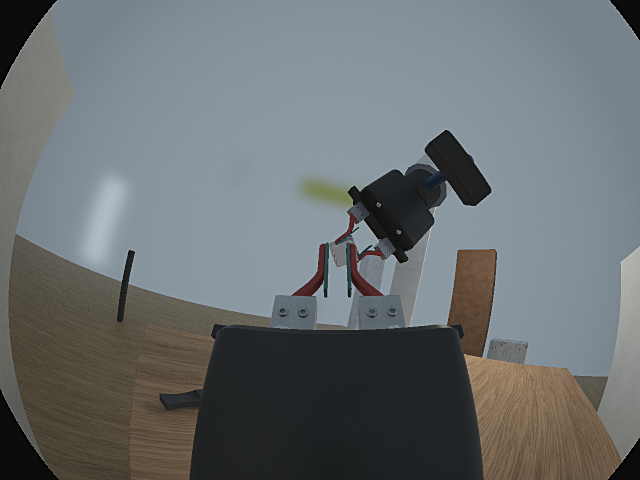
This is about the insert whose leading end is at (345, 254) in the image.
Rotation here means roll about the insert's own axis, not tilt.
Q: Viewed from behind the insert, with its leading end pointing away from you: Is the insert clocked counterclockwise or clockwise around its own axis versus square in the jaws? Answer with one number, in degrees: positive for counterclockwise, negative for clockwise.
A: 16
